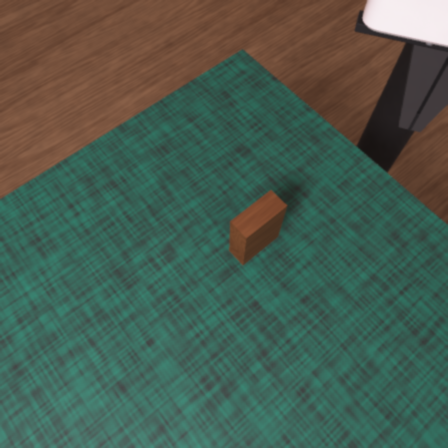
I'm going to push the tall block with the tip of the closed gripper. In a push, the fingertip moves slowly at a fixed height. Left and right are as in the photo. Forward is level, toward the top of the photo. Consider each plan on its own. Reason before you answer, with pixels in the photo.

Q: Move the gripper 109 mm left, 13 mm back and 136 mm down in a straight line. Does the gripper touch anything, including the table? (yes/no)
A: Path of the gripper's tip: (409, 125) to (262, 214)
Height above the table: 172 mm to 37 mm
After 140 mm, a finger hits the tall block at (276, 202).
Answer: yes

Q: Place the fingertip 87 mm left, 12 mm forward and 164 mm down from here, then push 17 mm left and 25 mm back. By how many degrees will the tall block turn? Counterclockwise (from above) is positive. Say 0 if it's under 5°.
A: Center of mass: (256, 229)
Path: (278, 206) to (264, 225)
The line of the push goes through the center of mass.
That leaves almost no lever to turn it.
Answer: 0
